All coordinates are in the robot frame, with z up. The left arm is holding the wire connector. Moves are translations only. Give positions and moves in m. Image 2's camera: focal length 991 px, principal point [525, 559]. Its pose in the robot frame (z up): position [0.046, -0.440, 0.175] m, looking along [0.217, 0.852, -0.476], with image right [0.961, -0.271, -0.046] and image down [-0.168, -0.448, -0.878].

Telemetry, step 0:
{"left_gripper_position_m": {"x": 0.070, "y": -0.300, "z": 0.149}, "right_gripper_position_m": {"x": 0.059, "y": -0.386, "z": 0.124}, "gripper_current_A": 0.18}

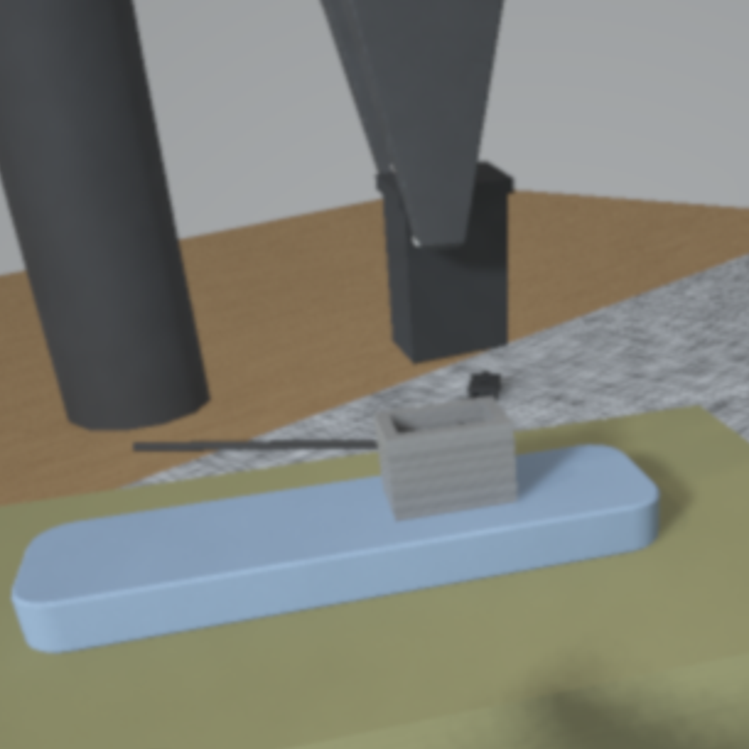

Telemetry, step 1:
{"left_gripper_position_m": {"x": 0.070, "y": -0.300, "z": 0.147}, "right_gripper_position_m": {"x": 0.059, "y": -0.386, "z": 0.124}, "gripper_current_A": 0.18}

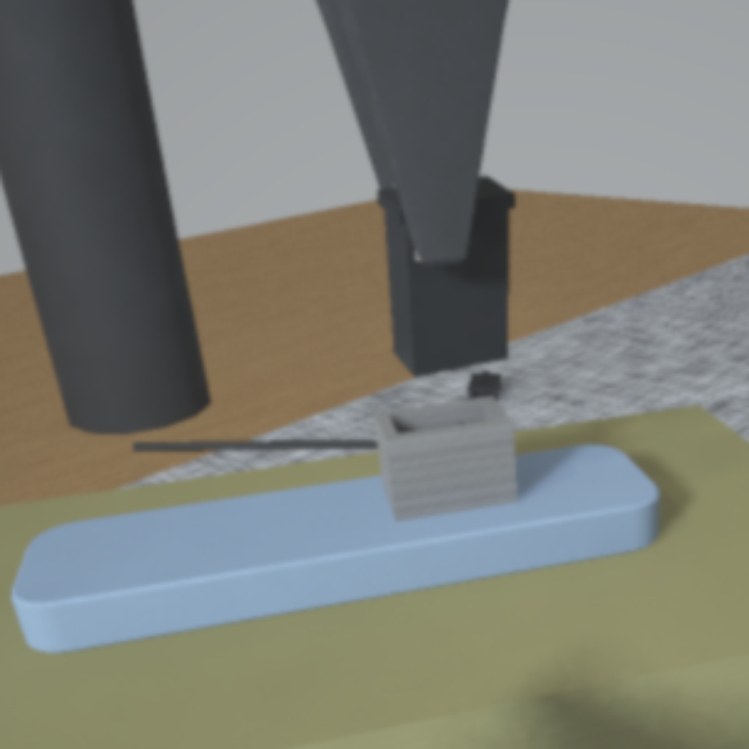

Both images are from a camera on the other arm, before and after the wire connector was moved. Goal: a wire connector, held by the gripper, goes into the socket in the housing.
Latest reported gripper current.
0.18 A
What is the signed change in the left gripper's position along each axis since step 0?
{"x": 0.000, "y": 0.000, "z": -0.002}
